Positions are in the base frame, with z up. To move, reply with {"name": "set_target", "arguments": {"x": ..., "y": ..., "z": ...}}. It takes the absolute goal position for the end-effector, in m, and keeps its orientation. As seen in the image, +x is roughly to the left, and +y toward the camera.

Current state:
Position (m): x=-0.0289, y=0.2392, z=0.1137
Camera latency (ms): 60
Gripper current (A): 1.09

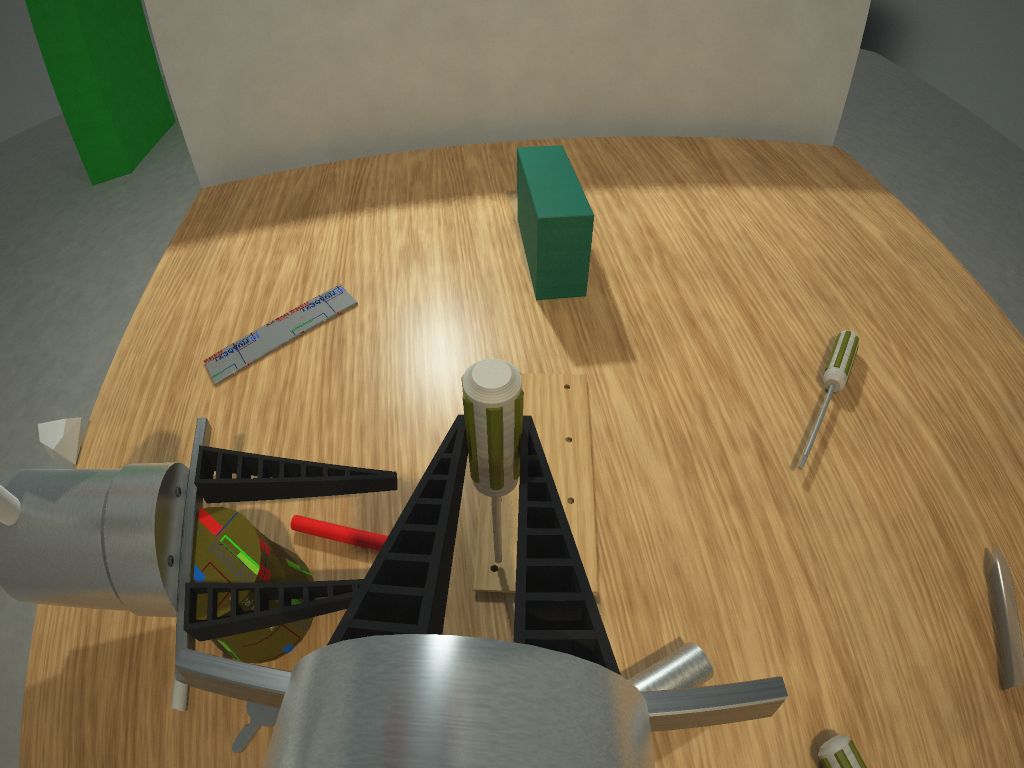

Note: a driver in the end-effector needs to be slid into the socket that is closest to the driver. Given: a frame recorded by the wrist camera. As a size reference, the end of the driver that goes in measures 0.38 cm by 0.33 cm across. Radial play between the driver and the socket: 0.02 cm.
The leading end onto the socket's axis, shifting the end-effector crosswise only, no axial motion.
{"name": "set_target", "arguments": {"x": -0.0265, "y": 0.2422, "z": 0.1137}}
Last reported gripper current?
1.09 A
